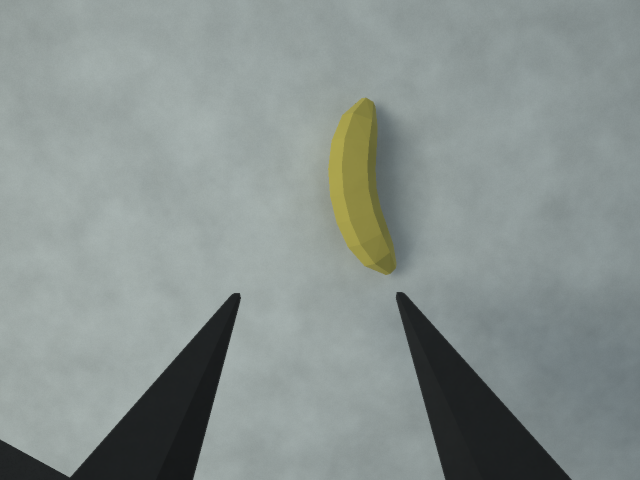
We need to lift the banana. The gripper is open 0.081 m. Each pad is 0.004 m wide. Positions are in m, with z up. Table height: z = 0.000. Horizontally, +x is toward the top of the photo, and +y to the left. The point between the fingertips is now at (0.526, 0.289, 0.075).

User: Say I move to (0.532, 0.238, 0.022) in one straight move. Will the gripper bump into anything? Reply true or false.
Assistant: false

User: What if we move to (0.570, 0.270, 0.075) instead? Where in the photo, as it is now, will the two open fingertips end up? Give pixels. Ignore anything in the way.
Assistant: (276, 209) and (437, 208)

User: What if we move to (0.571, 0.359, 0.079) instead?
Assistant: (90, 208) and (257, 208)

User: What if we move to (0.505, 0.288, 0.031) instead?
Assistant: (260, 305) and (378, 304)

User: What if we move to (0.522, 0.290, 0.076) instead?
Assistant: (238, 303) and (394, 302)

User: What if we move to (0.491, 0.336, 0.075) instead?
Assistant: (154, 358) and (307, 357)

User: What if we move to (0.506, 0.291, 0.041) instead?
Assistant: (253, 308) and (378, 307)

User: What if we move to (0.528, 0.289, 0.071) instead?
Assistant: (242, 288) and (394, 288)
